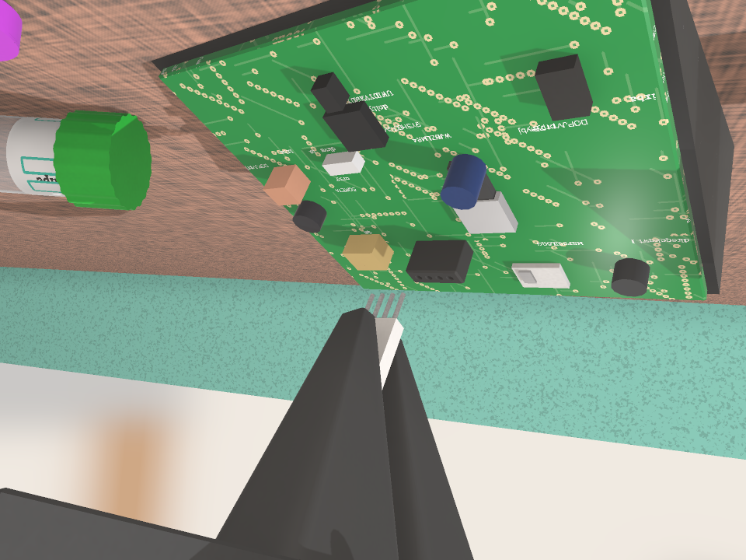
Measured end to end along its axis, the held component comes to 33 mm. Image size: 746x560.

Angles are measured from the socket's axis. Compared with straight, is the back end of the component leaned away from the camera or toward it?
Toward the camera
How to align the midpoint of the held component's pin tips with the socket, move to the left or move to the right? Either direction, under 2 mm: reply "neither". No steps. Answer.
Right
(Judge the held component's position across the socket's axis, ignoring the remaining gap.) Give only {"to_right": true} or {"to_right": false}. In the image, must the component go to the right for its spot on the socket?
{"to_right": true}
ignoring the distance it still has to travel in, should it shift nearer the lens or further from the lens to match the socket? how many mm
nearer the lens, 1 mm
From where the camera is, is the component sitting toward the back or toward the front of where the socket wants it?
back
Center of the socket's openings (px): (433, 278)
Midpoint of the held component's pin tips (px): (387, 294)
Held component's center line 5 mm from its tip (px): (380, 313)
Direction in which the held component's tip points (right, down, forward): [0.32, -0.78, 0.54]
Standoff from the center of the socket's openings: 7 mm
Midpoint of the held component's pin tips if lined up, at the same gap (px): (425, 304)
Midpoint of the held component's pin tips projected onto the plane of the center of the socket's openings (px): (397, 268)
